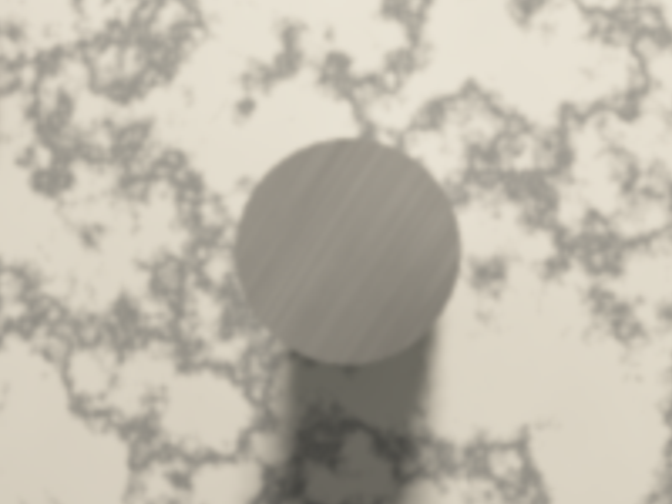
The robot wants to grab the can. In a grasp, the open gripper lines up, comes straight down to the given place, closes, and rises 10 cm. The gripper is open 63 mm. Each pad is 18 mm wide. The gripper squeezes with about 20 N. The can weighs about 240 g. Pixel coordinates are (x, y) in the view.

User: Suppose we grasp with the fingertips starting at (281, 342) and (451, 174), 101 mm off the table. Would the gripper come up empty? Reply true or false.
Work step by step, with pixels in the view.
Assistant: Way in: clear.
The fingers overlap it by 33 mm from their tips.
Width at the pads: 52 mm
Once gripped, the pads press on it head-on.
Weight: about 240 g
Center of mass: (361, 261), 2 mm horizontally from the middle of where it's gripped
The pads can hold that.
Answer: false
